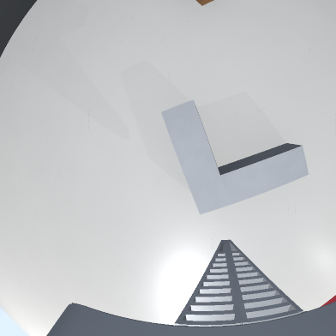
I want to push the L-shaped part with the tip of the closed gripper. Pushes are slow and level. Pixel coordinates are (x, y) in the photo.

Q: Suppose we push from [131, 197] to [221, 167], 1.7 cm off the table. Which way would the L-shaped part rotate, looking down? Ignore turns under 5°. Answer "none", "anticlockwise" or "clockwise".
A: none
